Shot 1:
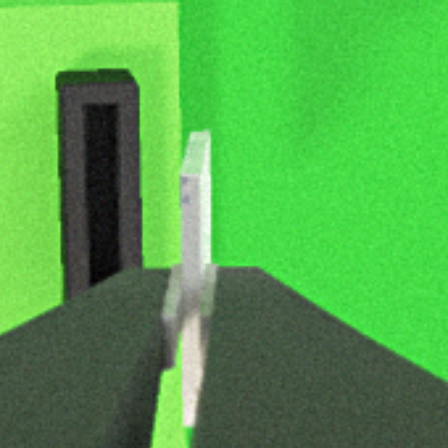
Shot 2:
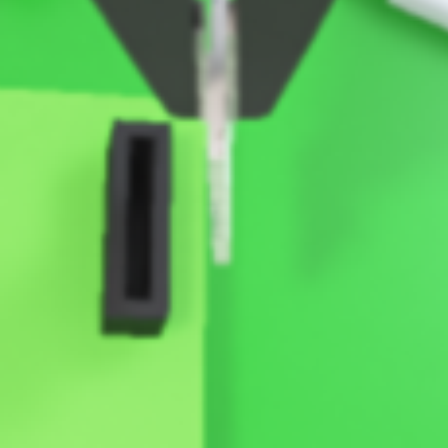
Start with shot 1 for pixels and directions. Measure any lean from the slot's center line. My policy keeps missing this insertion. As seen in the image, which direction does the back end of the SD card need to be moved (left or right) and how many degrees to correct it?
Right, 10 degrees
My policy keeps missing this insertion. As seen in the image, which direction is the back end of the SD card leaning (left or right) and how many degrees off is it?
Left, 10 degrees
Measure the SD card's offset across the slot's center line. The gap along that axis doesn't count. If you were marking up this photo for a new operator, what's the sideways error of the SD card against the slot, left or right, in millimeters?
Right, 10 mm
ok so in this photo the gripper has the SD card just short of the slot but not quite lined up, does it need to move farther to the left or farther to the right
farther to the left
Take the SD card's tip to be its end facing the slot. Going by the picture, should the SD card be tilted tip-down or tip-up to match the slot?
tip-up
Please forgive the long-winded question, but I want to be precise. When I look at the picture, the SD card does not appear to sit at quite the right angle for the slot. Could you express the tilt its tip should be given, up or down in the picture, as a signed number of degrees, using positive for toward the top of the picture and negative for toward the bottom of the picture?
+4°
